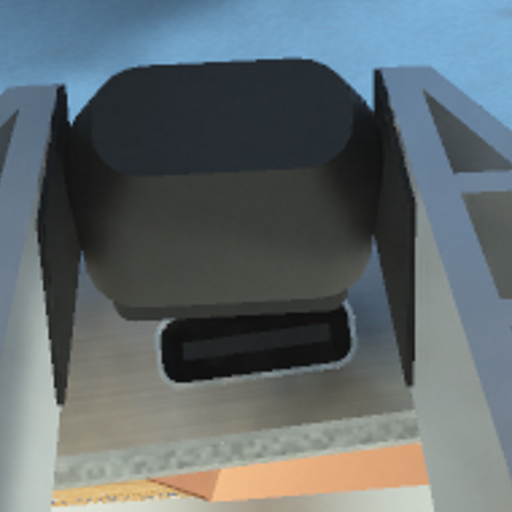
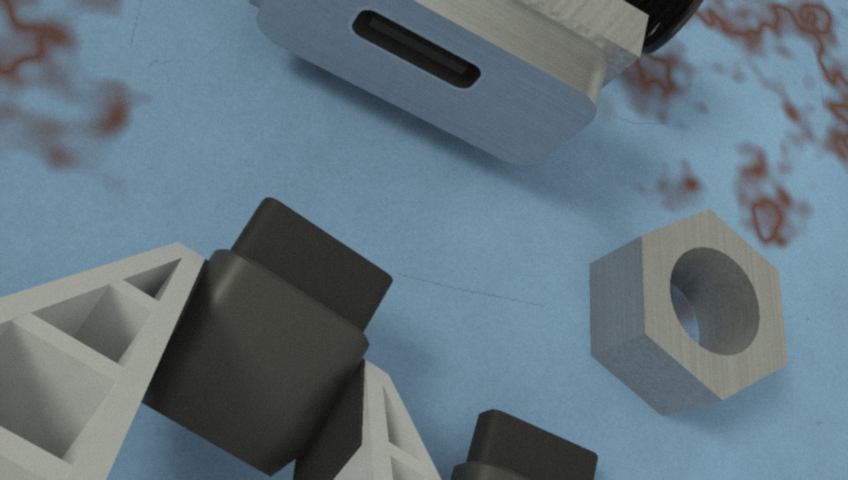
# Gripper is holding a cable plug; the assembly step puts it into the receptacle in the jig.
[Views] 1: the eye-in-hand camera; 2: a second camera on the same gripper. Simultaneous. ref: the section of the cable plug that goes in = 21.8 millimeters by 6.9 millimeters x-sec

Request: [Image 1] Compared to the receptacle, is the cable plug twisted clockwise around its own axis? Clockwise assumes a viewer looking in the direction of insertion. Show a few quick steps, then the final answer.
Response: Across its leading end, its midline runs from (113, 288) to (346, 276)
Matched to the receptacle, that would run from (113, 293) to (345, 271)
So it's rolled about 3° clockwise
So: yes
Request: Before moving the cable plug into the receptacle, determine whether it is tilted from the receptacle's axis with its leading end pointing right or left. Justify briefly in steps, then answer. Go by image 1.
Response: Leading end at (230, 282)
30 mm back along its center line: (222, 128)
If it were straight, that would be at (169, 216)
The difference has a component of 49.4 px right
At about 12.98 px/mm, that's 49.4 / 12.98 = 3.8 mm
Its rear end leans asin(3.8 / 30) = 7° that way, so its leading end points left
So: left
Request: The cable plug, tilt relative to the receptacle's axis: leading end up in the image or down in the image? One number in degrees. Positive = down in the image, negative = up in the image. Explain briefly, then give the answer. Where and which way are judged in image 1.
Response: Leading end at (230, 282)
30 mm back along its center line: (222, 128)
If it were straight, that would be at (169, 216)
The difference has a component of 88.8 px up in the image
At about 12.83 px/mm, that's 88.8 / 12.83 = 6.9 mm
Its rear end leans asin(6.9 / 30) = 13° that way, so its leading end points down in the image
So: 13
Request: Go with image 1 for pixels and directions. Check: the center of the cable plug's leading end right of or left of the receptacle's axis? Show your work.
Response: Leading end at (230, 282), receptacle at (255, 340)
Gap along the axis ≈ 37.9 mm
Pushed straight in, it lands at (279, 336)
Its miss has a component of 24.3 px right
Scale that way ≈ 8.5 px/mm
Offset = 24.3 / 8.5 = 2.9 mm
So: right
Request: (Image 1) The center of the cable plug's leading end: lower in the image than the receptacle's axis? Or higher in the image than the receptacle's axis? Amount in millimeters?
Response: higher, 0.5 mm
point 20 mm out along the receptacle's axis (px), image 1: (228, 315)
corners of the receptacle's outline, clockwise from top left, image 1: (158, 322), (345, 295), (354, 359), (164, 385)
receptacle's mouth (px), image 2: (416, 50)
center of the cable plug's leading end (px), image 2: (328, 240)
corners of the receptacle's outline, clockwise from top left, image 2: (363, 5), (486, 70), (465, 92), (347, 30)
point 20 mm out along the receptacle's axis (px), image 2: (382, 148)
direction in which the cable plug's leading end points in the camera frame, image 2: [0.48, -0.83, 0.30]
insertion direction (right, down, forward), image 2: [0.26, -0.85, 0.46]
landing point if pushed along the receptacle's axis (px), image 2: (401, 42)
